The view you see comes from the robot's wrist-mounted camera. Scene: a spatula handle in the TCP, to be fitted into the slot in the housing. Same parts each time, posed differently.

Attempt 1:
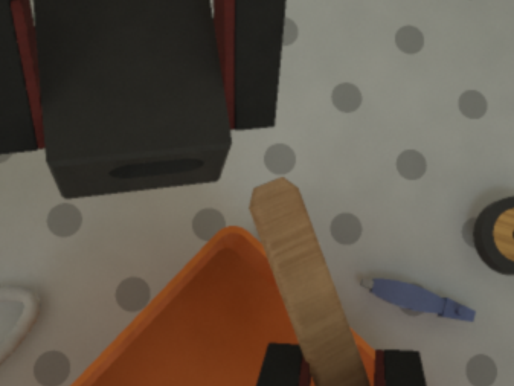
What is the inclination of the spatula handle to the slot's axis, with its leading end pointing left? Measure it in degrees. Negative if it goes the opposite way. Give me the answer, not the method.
12
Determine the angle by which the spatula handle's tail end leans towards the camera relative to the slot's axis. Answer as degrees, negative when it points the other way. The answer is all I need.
-16

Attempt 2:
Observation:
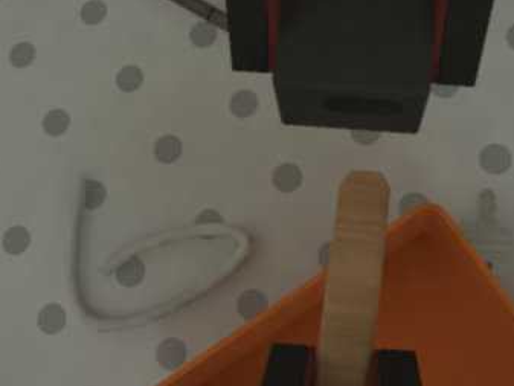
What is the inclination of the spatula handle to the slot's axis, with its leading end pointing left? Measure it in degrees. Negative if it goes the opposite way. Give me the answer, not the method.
-3
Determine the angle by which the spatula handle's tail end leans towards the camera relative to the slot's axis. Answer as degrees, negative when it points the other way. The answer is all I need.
0

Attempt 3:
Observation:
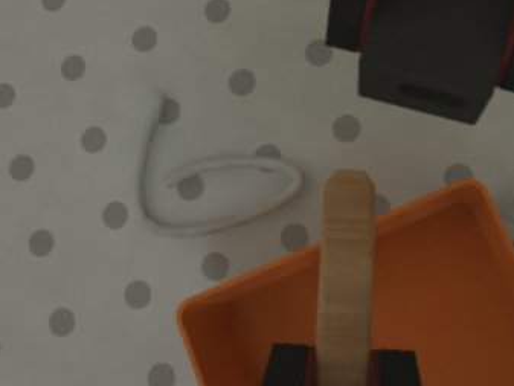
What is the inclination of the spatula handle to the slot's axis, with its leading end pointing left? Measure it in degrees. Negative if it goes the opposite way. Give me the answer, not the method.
13
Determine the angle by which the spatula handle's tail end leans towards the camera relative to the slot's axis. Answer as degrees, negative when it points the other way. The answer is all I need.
5

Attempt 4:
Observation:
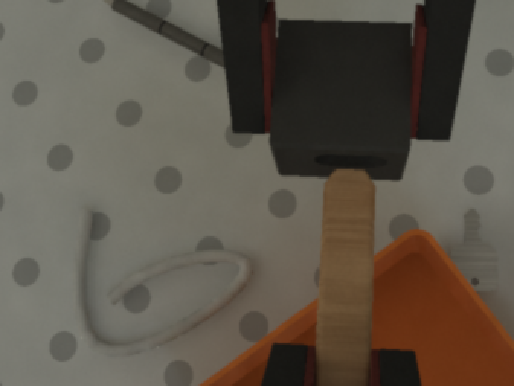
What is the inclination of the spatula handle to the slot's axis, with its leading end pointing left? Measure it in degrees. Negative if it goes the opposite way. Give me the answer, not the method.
0
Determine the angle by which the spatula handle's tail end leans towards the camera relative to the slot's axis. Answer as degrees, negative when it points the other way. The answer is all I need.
0
